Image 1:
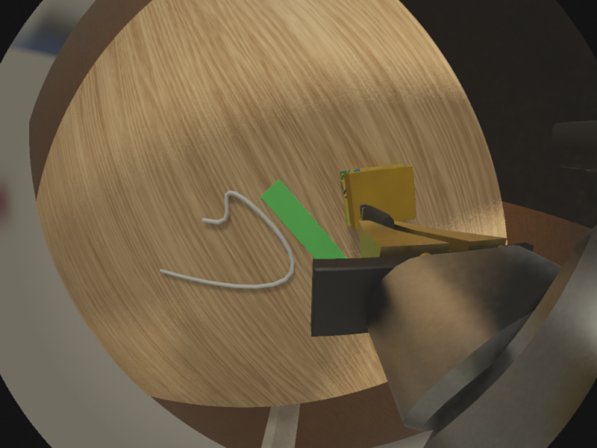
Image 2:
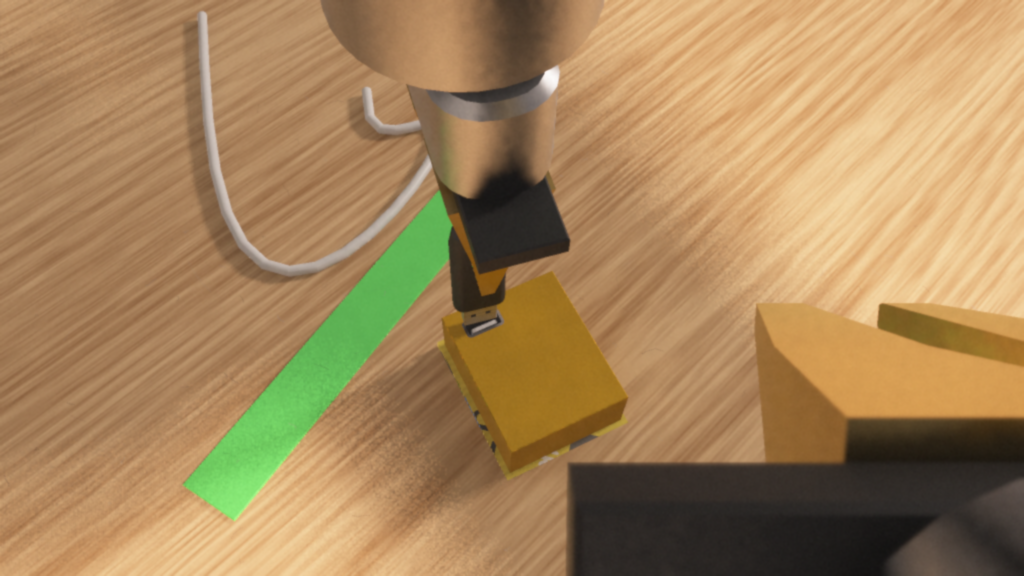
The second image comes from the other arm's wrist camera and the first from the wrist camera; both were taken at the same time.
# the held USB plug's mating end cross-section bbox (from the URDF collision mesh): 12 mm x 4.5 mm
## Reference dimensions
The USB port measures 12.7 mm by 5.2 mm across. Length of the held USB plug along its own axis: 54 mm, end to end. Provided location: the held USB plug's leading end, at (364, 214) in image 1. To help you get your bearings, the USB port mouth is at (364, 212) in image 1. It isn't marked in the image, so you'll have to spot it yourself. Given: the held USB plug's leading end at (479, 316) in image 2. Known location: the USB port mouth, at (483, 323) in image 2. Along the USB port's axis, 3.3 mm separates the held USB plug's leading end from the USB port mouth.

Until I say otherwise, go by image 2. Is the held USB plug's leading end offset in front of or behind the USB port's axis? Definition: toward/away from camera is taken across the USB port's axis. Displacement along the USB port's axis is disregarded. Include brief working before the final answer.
Image 2: tip at (479, 316), USB port at (483, 323)
Image 1: tip at (364, 214), USB port at (364, 212)
Let g be the gap along the axis, d the offset away from image 2's camera, and s the offset to the right in image 2
s ≈ -1.3 mm
In image 2 it looks 2.4 mm out along the axis: 0.46 g + 0.89 d = 2.4
In image 1 it looks 0.6 mm out along the axis: 0.34 g - 0.9 d - 0.28 s = 0.6
Solving: g = 3.3 mm, d = 1.0 mm
Answer: Behind

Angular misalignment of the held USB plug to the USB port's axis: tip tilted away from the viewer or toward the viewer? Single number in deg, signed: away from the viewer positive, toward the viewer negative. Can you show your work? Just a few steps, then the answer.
If it were straight, the held USB plug would be seen about 28° from end-on
It's seen about 30° from end-on
Its rear end leans 30 - 28 = 2° away from the viewer, so its tip points toward the viewer
Answer: -2

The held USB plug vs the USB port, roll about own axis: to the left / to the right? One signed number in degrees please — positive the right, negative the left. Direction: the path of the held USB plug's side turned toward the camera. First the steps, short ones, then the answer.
Across its tip, its midline runs from (463, 320) to (495, 312)
Matched to the USB port, that would run from (463, 322) to (494, 310)
So it's rolled about 10° to the left
Answer: -10

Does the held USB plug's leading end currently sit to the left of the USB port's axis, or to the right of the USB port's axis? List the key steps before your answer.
Tip at (479, 316), USB port at (483, 323)
Gap along the axis ≈ 3.3 mm
Pushed straight in, it lands at (479, 320)
Its miss has a component of 3.7 px to the left
Scale that way ≈ 2.76 px/mm
Offset = 3.7 / 2.76 = 1.3 mm
Answer: Left

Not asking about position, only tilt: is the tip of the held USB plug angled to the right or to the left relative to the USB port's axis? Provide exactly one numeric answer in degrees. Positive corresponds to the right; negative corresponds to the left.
-1
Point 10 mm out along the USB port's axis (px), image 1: (368, 215)
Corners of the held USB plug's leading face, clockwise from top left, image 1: (361, 207), (367, 207), (366, 222), (361, 222)
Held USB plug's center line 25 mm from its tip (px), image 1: (372, 221)
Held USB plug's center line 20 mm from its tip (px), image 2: (478, 287)
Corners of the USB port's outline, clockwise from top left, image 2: (464, 324), (495, 310), (502, 322), (470, 335)
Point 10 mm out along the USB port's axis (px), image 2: (482, 310)
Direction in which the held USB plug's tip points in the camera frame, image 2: [-0.02, 0.52, 0.85]
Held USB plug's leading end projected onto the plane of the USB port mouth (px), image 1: (363, 214)
